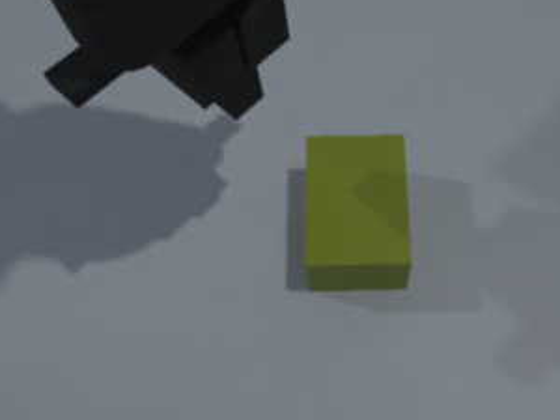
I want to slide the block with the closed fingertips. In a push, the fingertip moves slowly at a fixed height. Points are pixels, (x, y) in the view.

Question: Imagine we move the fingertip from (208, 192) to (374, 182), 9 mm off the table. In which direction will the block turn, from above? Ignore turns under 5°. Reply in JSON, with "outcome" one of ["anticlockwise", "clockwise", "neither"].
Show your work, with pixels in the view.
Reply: In the view, it goes mostly right.
The center of mass is at (356, 213). Projected to the push's height, it's at (357, 219).
The push's line passes above the center of mass.
Pushing right, above the center of mass, turns it clockwise.
Answer: {"outcome": "clockwise"}
